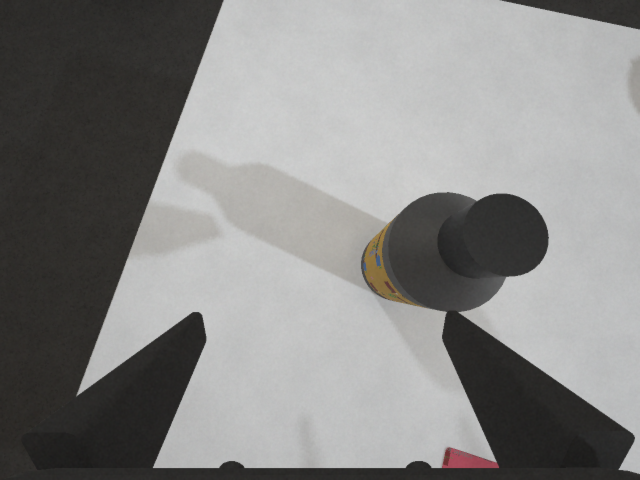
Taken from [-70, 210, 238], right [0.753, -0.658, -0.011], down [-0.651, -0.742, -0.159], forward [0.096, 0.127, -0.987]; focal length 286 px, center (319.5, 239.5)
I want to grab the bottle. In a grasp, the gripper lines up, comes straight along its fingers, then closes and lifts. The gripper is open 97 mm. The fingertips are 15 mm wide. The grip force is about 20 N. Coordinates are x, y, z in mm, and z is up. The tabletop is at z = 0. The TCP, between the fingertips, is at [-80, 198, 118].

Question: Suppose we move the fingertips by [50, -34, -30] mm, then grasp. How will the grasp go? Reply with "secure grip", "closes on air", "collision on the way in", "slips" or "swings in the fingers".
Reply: slips
